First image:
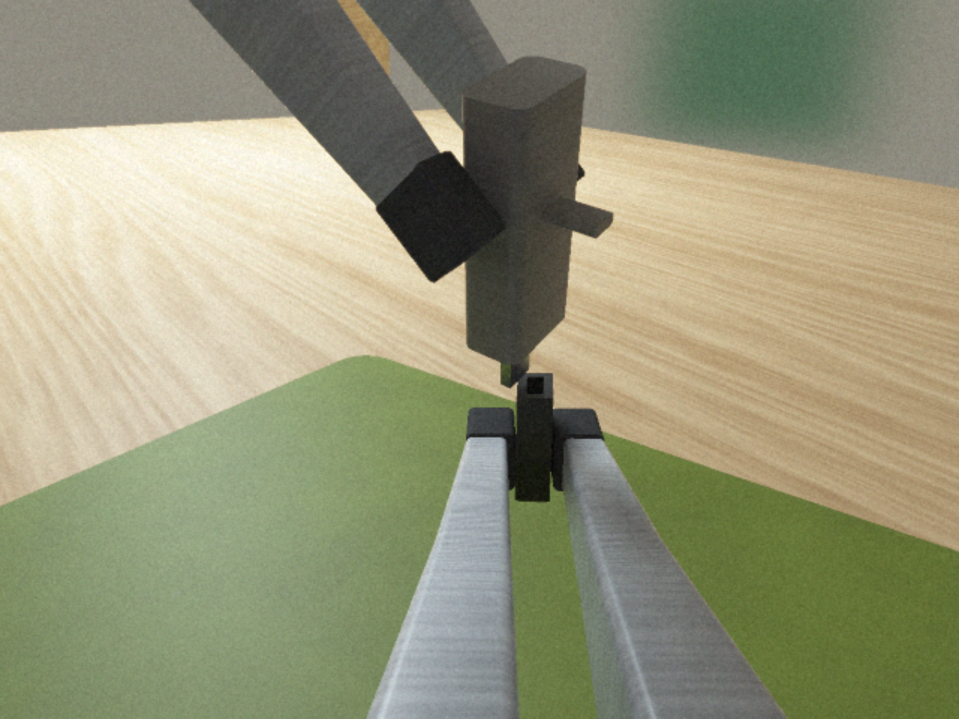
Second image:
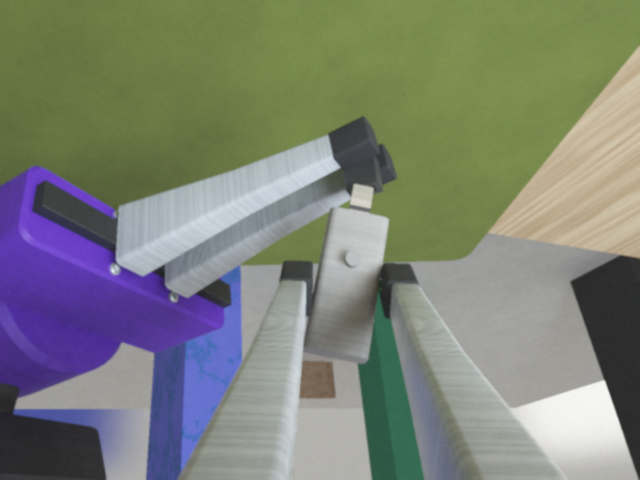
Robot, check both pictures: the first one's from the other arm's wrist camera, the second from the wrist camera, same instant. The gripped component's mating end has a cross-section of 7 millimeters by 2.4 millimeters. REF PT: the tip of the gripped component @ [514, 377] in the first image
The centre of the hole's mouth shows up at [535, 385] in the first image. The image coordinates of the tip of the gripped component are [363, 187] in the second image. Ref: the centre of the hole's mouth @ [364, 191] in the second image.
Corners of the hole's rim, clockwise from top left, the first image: [527, 376], [543, 376], [543, 394], [526, 393]
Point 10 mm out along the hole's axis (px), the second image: [368, 214]
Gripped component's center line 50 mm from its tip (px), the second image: [339, 326]
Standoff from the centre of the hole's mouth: 1 mm
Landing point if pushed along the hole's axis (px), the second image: [363, 184]
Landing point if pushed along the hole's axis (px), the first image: [514, 382]

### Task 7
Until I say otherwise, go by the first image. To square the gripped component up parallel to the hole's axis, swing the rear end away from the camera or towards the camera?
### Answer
Away

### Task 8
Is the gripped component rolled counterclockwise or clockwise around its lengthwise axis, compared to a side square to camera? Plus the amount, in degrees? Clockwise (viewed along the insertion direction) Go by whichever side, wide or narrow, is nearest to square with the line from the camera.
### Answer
Clockwise, 31°

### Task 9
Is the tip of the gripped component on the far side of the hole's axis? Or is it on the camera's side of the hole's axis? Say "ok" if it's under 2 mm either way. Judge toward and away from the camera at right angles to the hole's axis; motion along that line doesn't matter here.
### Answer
ok

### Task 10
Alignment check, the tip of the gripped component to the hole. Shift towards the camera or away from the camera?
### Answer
Towards

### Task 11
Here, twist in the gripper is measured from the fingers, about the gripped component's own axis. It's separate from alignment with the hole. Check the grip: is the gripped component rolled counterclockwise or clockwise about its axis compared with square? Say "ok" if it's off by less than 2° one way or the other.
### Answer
Clockwise

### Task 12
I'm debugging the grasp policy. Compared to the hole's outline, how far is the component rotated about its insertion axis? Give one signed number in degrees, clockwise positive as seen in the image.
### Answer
30°

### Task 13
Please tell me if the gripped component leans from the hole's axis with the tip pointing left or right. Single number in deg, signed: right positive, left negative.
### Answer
-1

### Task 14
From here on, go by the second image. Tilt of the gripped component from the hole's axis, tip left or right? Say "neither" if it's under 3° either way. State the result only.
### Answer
Right

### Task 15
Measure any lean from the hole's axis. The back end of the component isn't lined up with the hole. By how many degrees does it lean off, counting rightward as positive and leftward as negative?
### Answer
-16°

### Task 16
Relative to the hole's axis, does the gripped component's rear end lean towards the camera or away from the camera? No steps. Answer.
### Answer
Away

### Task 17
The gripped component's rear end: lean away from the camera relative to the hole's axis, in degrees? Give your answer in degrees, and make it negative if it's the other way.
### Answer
6
